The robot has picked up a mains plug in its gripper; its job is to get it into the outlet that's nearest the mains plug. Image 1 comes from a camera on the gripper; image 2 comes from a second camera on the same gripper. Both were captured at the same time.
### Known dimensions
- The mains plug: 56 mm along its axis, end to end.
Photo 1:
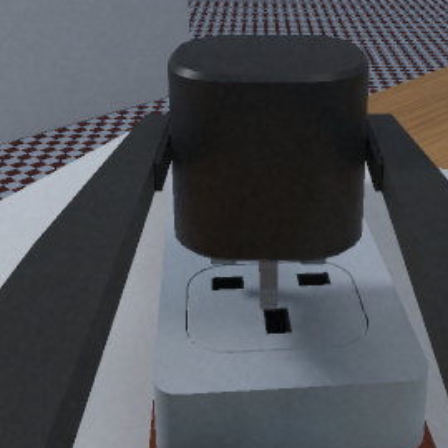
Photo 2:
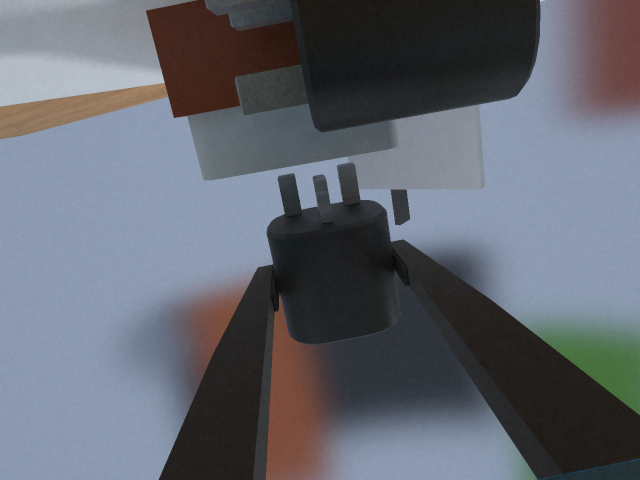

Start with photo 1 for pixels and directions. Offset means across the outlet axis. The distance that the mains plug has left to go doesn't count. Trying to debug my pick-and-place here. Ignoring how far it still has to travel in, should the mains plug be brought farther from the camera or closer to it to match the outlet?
Farther
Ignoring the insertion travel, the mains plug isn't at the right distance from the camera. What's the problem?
It's too close to the camera.
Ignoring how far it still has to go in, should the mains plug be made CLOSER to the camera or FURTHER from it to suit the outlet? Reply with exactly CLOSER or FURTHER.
FURTHER
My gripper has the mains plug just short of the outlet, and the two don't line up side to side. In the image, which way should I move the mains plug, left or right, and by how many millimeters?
Right, 1 mm
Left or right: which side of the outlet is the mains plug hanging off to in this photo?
left
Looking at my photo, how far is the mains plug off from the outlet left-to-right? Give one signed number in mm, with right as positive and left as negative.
-1 mm
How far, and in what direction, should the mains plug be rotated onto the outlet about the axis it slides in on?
5 degrees counterclockwise
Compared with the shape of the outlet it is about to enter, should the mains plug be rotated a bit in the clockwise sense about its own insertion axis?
No
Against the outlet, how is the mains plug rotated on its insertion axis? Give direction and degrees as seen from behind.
Clockwise 5°
